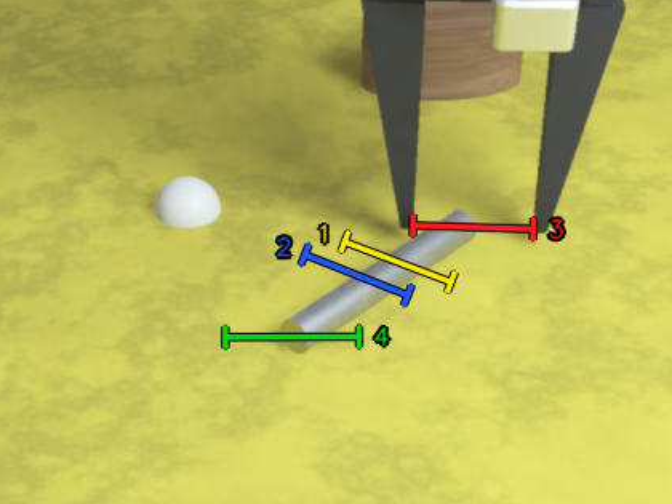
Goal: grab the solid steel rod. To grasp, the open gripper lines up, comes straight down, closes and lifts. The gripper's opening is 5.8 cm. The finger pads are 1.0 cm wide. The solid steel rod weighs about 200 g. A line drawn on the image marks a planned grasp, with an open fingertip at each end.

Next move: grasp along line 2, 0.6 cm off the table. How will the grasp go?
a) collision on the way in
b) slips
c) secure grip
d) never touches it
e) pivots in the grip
c
